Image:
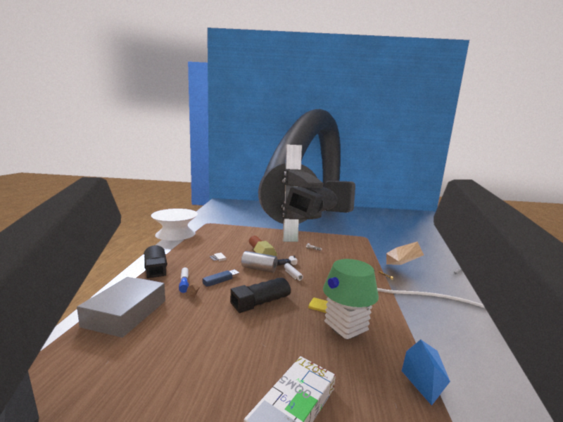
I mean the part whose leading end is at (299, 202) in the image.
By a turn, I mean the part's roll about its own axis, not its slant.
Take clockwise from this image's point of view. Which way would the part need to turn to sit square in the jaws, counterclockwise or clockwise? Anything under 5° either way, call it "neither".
Counterclockwise
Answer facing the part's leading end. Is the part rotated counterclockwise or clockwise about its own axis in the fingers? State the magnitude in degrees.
17° clockwise
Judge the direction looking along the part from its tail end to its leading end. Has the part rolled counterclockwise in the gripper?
Yes
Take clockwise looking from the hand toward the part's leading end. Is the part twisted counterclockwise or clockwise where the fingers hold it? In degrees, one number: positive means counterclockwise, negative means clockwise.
17
